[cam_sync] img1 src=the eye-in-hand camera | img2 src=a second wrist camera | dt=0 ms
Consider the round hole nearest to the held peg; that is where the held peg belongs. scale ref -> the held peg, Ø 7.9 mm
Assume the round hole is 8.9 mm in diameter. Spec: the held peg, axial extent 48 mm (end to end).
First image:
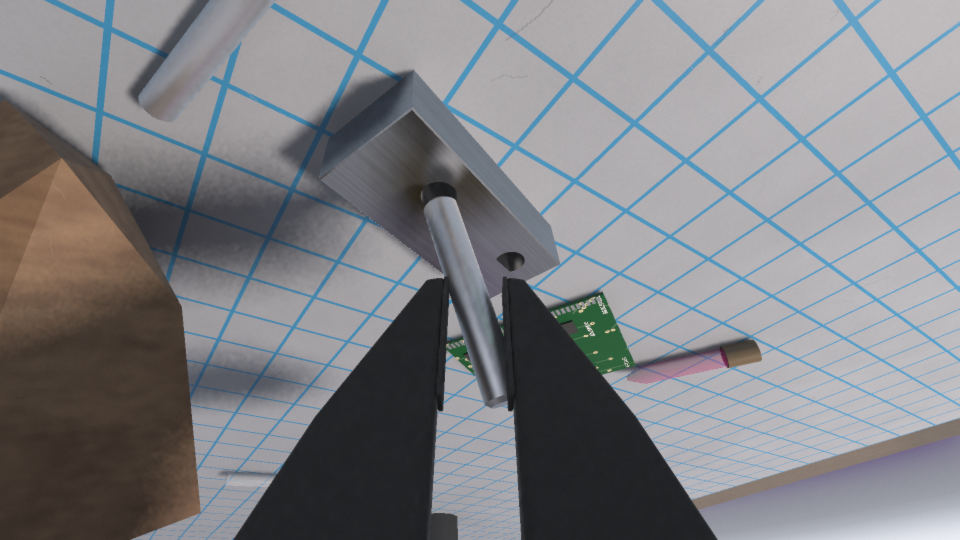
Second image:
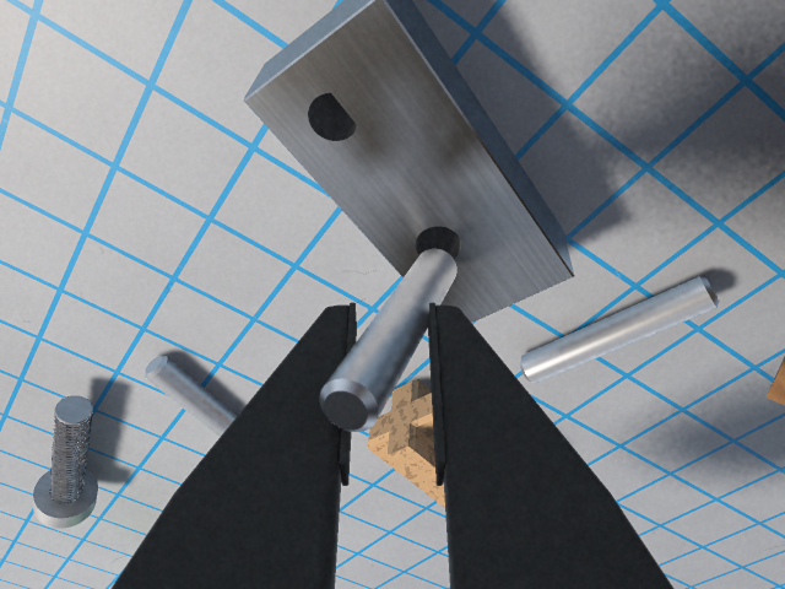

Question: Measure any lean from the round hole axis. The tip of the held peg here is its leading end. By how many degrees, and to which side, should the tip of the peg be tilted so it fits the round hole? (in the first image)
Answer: 14° to the right

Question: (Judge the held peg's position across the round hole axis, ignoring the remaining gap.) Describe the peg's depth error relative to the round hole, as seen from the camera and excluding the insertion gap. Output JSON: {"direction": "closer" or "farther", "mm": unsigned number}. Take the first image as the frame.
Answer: {"direction": "closer", "mm": 2}

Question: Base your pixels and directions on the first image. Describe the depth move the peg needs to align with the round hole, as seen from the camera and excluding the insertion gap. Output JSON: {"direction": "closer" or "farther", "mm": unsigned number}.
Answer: {"direction": "farther", "mm": 2}

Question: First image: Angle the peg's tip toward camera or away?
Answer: away

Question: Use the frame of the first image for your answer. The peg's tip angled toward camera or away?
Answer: toward

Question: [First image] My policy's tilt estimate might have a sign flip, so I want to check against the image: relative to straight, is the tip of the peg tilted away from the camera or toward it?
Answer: The tip is tilted toward the camera.
